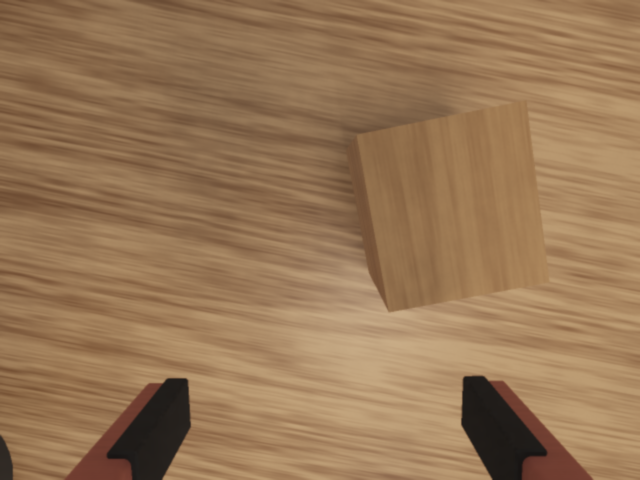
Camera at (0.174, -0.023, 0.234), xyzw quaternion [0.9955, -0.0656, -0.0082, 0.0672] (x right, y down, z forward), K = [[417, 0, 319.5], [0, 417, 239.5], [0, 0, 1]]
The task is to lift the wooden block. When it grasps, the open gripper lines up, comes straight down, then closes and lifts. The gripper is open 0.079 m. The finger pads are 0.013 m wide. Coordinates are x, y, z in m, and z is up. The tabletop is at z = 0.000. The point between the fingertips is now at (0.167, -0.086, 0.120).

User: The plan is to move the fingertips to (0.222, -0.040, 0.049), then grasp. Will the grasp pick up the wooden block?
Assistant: Yes

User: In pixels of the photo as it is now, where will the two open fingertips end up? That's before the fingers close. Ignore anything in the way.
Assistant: (346, 207) and (525, 205)

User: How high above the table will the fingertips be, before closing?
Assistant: 0.049 m
